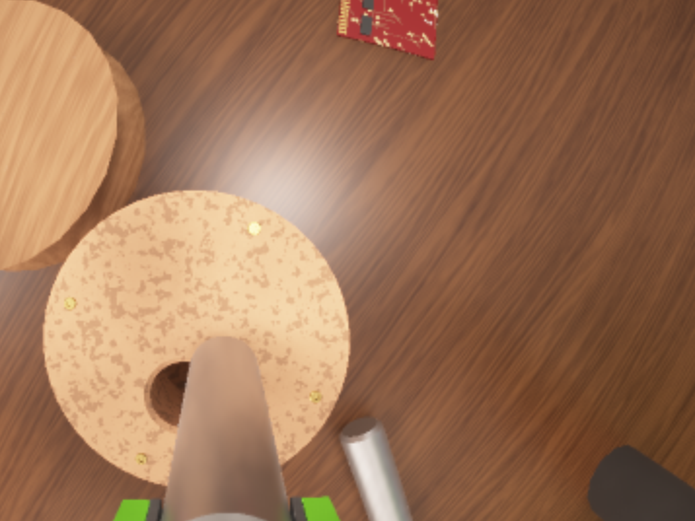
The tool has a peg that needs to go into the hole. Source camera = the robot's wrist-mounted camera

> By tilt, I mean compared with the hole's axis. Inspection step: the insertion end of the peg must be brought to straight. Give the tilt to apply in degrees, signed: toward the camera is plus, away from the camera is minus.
-3°

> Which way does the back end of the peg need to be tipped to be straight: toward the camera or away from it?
The back end needs to be tipped toward the camera.

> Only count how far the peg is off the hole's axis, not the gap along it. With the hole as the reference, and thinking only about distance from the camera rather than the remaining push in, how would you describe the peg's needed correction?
Further from the camera

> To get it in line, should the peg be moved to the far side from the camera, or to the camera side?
To the far side from the camera, 14.5 mm.

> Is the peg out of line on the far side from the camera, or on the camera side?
On the camera side, 14.5 mm.

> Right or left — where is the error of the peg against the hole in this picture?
Right

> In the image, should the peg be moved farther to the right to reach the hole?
No

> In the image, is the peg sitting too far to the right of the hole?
Yes
